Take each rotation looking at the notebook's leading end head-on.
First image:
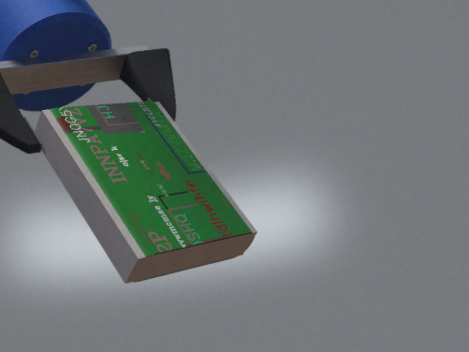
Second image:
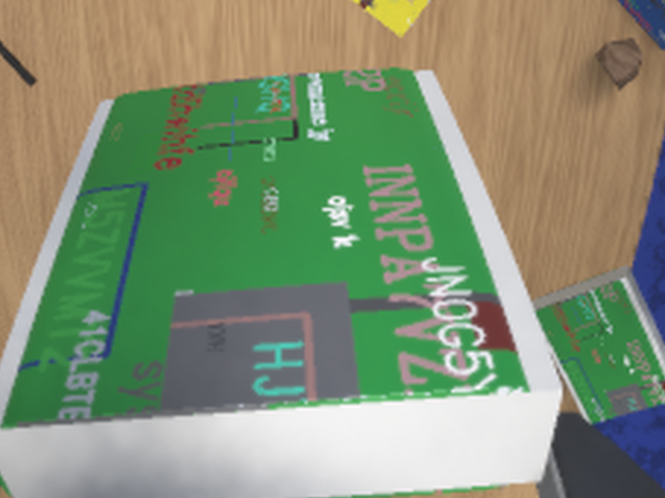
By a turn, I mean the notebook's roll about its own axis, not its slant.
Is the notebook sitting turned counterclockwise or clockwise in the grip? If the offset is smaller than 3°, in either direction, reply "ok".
clockwise
